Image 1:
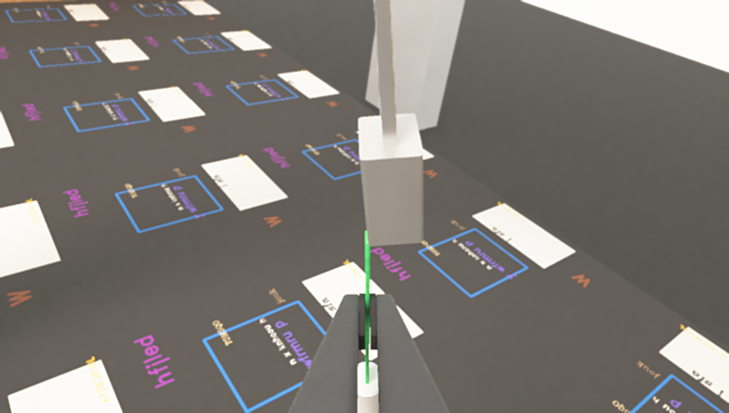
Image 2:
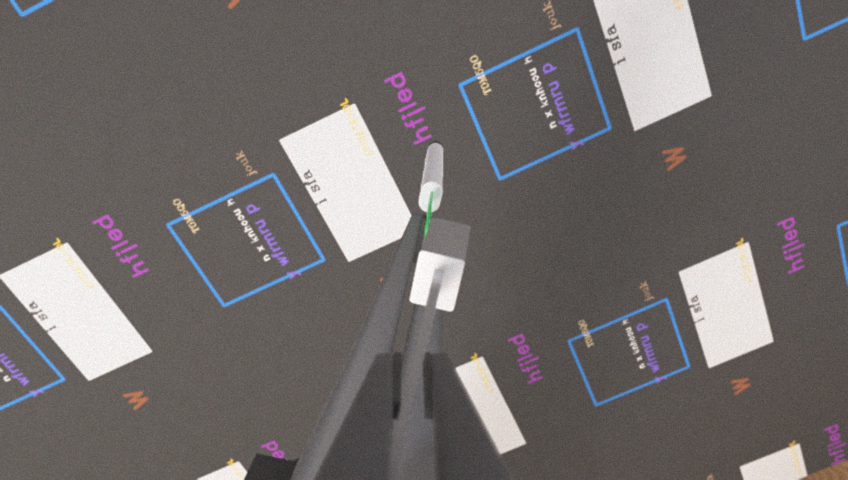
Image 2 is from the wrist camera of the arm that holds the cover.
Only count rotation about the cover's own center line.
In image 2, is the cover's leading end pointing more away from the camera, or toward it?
away

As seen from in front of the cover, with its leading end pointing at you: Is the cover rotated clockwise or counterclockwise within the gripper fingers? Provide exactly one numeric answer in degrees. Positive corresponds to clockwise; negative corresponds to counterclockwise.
-9.9

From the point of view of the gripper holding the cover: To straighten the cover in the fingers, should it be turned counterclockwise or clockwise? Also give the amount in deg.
9.9 degrees counterclockwise
